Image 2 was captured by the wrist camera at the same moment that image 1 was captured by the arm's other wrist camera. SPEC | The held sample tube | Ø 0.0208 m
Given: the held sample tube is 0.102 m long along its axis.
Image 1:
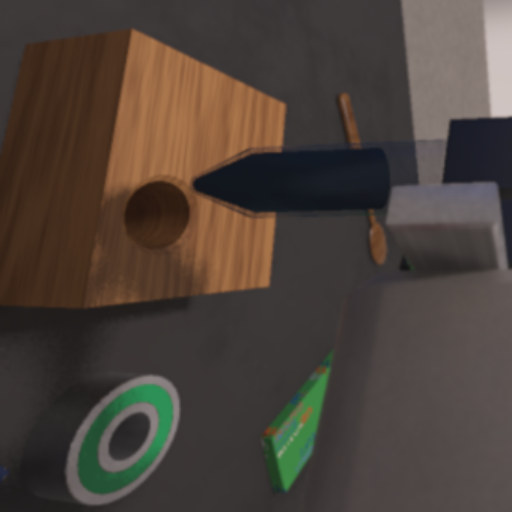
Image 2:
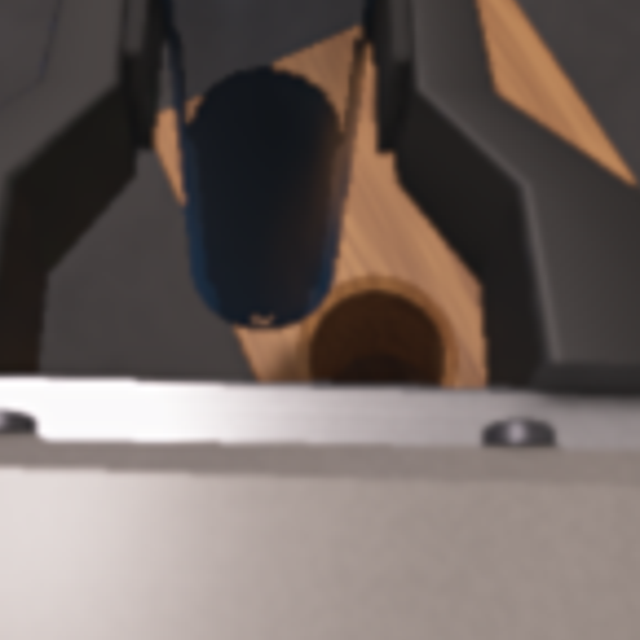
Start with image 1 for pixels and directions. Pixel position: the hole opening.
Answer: [164, 214]

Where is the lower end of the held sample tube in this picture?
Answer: [196, 184]

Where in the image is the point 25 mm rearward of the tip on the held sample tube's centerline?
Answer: [275, 182]

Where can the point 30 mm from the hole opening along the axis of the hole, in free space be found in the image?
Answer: [238, 212]

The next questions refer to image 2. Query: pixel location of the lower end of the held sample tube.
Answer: [262, 306]

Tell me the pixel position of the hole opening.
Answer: [376, 354]

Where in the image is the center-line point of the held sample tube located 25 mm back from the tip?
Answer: [263, 241]

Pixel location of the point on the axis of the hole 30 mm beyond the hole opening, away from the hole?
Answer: [372, 301]

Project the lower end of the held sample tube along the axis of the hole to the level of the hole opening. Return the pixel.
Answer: [278, 354]

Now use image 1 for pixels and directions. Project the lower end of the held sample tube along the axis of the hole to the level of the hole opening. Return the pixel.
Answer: [122, 188]

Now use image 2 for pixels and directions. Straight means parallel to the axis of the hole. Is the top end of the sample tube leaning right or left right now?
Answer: Right

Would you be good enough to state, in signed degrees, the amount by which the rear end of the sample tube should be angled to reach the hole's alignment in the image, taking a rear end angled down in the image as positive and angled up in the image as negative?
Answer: +4°

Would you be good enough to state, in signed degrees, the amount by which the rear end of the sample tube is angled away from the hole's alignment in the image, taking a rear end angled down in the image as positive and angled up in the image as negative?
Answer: -4°
